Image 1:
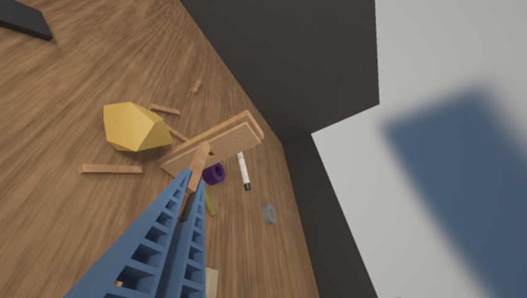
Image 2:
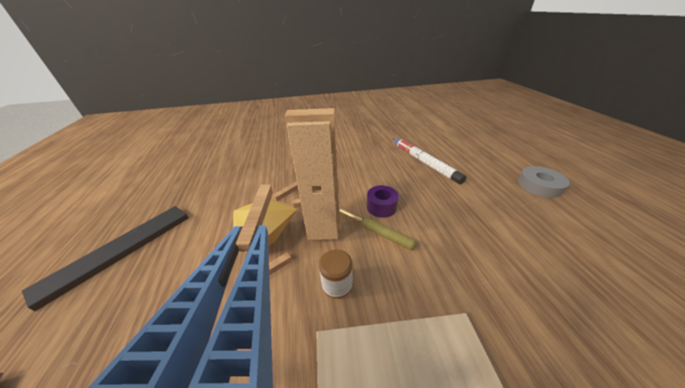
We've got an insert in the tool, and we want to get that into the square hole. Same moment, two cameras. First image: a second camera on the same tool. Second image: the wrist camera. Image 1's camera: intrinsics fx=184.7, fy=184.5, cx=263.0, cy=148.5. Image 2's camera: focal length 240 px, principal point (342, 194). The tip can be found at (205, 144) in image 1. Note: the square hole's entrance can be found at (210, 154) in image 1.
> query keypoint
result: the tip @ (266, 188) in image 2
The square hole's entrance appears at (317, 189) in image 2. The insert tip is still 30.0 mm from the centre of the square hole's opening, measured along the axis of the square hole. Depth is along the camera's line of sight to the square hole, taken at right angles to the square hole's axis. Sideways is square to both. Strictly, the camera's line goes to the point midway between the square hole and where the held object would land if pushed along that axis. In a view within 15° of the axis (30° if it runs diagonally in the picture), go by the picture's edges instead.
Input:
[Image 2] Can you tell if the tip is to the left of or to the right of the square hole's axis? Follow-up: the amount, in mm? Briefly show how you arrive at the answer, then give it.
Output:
Tip at (266, 188), square hole at (317, 189)
Gap along the axis ≈ 30.0 mm
Pushed straight in, it lands at (275, 165)
Its miss has a component of 45.9 px to the left
Scale that way ≈ 1.21 px/mm
Offset = 45.9 / 1.21 = 37.9 mm
Answer: 37.9 mm left
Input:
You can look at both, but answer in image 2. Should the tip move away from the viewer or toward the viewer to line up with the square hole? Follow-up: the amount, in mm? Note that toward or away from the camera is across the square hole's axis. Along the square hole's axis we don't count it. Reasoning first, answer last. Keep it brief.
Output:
Image 2: tip at (266, 188), square hole at (317, 189)
Image 1: tip at (205, 144), square hole at (210, 154)
Let g be the gap along the axis, d the offset away from image 2's camera, and s the offset to the right in image 2
s ≈ -37.9 mm
In image 2 it looks 2.7 mm out along the axis: 0.62 g + 0.78 d + 0.11 s = 2.7
In image 1 it looks -7.1 mm across the axis (right is positive): -0.86 d + 0.52 s = -7.1
Solving: g = 29.5 mm, d = -14.7 mm
Answer: 14.7 mm away
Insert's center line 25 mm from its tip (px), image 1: (198, 163)
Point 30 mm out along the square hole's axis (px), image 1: (205, 173)
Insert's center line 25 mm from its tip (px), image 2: (257, 213)
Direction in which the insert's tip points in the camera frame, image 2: [0.00, -0.65, 0.76]
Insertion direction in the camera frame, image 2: [-0.02, -0.63, 0.78]
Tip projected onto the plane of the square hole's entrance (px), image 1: (211, 126)
